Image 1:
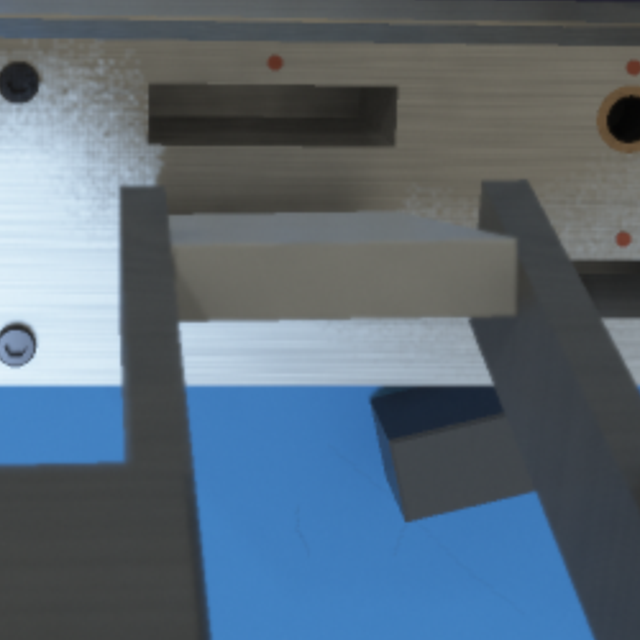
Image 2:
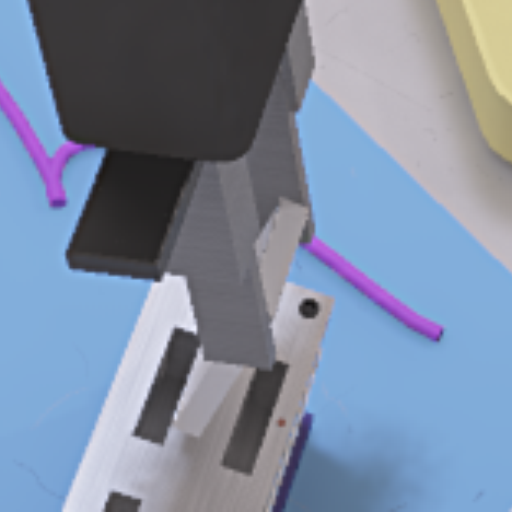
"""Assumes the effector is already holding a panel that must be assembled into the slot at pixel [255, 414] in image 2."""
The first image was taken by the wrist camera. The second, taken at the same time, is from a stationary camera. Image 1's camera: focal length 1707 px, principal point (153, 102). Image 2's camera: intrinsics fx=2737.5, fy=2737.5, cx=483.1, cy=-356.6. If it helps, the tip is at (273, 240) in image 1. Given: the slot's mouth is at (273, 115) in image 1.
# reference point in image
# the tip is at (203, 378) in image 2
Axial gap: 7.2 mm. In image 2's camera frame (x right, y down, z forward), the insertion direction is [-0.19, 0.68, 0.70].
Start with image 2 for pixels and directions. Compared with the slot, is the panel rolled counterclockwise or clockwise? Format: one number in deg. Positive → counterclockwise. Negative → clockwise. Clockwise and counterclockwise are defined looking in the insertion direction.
2

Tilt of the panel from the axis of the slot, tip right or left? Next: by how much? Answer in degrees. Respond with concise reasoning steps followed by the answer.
Tip at (203, 378)
50 mm back along its center line: (265, 277)
If it were straight, that would be at (228, 271)
The difference has a component of 37.0 px right
At about 4.33 px/mm, that's 37.0 / 4.33 = 8.5 mm
Its back end leans asin(8.5 / 50) = 10° that way, so its tip points left
Answer: left, 10°
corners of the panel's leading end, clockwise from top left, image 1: (148, 215), (396, 211), (397, 266), (149, 270)
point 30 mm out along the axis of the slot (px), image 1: (312, 157)
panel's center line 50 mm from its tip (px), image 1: (330, 271)
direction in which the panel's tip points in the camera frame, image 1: [-0.04, 0.02, 1.00]
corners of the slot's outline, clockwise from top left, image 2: (259, 354), (289, 364), (251, 476), (220, 465)
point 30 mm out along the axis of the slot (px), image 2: (272, 352)
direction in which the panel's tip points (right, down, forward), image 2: [-0.36, 0.65, 0.67]
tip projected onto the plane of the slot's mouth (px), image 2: (199, 393)
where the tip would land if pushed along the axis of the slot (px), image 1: (265, 228)

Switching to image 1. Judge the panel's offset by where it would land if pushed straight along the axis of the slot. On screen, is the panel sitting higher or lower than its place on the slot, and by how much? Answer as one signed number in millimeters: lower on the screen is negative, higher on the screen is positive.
-14.6 mm

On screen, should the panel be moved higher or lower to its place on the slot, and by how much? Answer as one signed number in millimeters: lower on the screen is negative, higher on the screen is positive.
+14.6 mm
